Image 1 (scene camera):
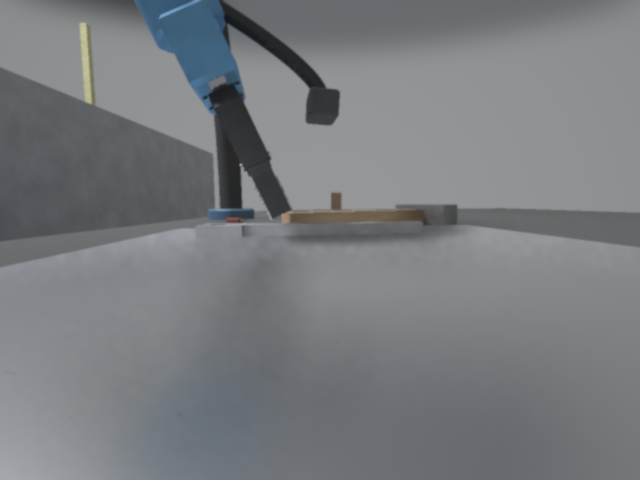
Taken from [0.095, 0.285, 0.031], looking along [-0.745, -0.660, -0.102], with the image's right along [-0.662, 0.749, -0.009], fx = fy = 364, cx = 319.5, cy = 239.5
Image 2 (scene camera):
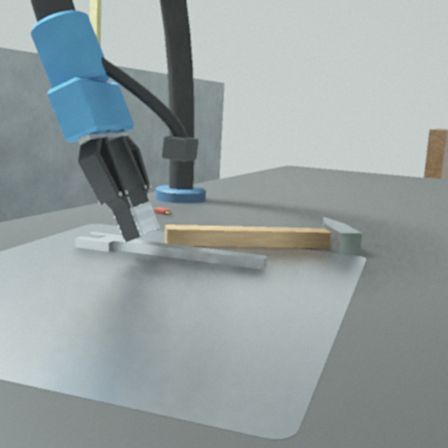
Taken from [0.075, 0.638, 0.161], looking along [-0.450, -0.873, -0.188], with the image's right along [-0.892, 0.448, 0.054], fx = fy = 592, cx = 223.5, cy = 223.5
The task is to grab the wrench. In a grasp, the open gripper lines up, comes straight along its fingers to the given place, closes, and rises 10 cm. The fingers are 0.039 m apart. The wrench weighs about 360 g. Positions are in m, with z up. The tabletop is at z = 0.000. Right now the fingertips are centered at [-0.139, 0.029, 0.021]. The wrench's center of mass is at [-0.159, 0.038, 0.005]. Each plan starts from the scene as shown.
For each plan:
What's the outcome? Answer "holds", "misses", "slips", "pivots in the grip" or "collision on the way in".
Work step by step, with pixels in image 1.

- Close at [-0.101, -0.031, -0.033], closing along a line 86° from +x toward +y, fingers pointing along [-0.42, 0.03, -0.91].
Open fingertips: [203, 265] and [222, 270]
Their height above the table: -0.033 m
Way in: a finger hits the wrench at [200, 226].
Answer: collision on the way in

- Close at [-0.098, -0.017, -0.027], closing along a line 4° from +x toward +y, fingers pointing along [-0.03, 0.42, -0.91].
Open fingertips: [199, 267] and [233, 261]
Their height above the table: -0.027 m
Way in: a finger hits the wrench at [225, 223].
Answer: collision on the way in

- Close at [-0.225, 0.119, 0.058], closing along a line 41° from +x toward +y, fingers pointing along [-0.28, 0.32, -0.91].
Open fingertips: [417, 171] and [407, 174]
Their height above the table: 0.058 m
Way in: clear.
Between the pads: nothing. They close 0.048 m short of it.
Answer: misses

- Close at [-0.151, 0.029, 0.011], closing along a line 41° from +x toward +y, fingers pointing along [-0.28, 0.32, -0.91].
Open fingertips: [288, 224] and [292, 222]
Their height above the table: 0.011 m
Way in: clear.
The fingers overlap it by 0.004 m from their tips.
Width at the pads: 0.018 m
Once gripped, the pads press on it about 10° from head-on.
Weight: about 360 g
Center of mass: [303, 228]
The pads can hold that.
Answer: holds

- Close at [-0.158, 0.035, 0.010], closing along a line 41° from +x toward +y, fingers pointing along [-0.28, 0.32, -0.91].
Open fingertips: [299, 225] and [301, 222]
Their height above the table: 0.010 m
Way in: clear.
The fingers overlap it by 0.005 m from their tips.
Width at the pads: 0.018 m
Once gripped, the pads press on it about 10° from head-on.
Weight: about 360 g
Center of mass: [303, 228]
The pads can hold that.
Answer: holds

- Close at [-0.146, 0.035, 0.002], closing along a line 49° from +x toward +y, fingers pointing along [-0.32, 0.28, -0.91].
Open fingertips: [290, 231] and [292, 235]
Their height above the table: 0.002 m
Way in: a finger hits the table at [279, 233].
Answer: collision on the way in

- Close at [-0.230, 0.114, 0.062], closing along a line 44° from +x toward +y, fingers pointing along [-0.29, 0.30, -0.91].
Open fingertips: [404, 170] and [416, 166]
Their height above the table: 0.062 m
Way in: clear.
Between the pads: nothing. They close 0.113 m to the side of it.
Answer: misses
